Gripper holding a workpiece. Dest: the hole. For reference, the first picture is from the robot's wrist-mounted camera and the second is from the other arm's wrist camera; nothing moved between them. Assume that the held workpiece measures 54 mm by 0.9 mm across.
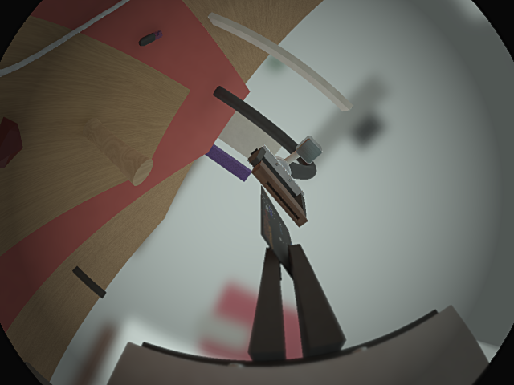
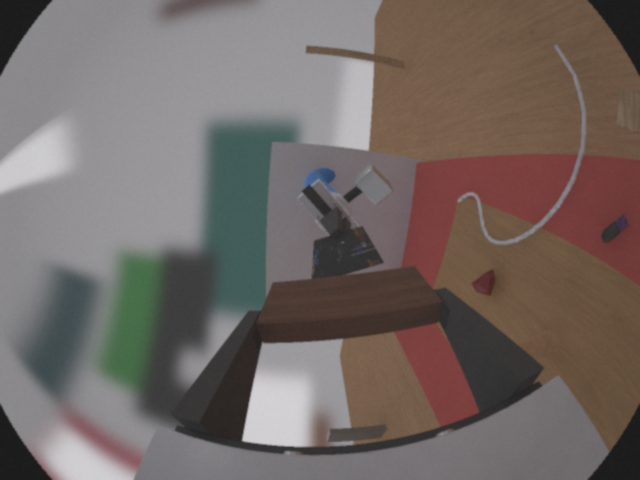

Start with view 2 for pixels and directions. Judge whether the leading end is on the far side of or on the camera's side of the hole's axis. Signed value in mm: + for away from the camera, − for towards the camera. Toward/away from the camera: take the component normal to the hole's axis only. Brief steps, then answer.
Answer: View 2: leading end at (347, 273), hole at (338, 284)
View 1: leading end at (275, 209), hole at (283, 201)
Let g be the gap along the axis, d the offset away from view 2's camera, and s the offset to the right in view 2
s ≈ 6.8 mm
In view 2 it looks 6.7 mm out along the axis: 0.51 g - 0.86 d + 0.04 s = 6.7
In view 1 it looks 5.3 mm out along the axis: 0.36 g + 0.36 d - 0.86 s = 5.3
Solving: g = 24.1 mm, d = 6.8 mm
=> 6.8

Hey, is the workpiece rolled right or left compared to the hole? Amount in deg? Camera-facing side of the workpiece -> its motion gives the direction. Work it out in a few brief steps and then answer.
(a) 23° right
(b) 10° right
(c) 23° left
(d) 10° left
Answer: Across its leading end, its midline runs from (313, 283) to (382, 263)
Matched to the hole, that would run from (311, 277) to (382, 268)
So it's rolled about 10° left
=> d

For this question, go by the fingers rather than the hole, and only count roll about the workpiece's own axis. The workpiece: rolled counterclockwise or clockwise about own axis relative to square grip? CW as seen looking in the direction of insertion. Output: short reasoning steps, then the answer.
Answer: Across its leading end, its midline runs from (313, 283) to (382, 263)
Square in the fingers, that would run from (320, 293) to (376, 251)
So it's rolled about 23° counterclockwise
=> counterclockwise

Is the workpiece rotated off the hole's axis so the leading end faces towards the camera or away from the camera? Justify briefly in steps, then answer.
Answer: Leading end at (347, 273)
50 mm back along its center line: (341, 246)
If it were straight, that would be at (342, 247)
The difference has a component of 1.5 px towards the camera
At about 1.02 px/mm, that's 1.5 / 1.02 = 1.5 mm
Its rear end leans asin(1.5 / 50) = 2° that way, so its leading end points away from the camera
=> away
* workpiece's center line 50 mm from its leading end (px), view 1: (280, 236)
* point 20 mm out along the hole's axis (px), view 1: (285, 208)
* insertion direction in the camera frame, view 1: [0.06, -0.30, 0.95]
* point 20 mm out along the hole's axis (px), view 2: (336, 269)
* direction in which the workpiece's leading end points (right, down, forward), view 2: [0.00, 0.36, -0.93]
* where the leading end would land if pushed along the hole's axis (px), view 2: (351, 291)
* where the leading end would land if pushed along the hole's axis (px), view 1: (274, 200)
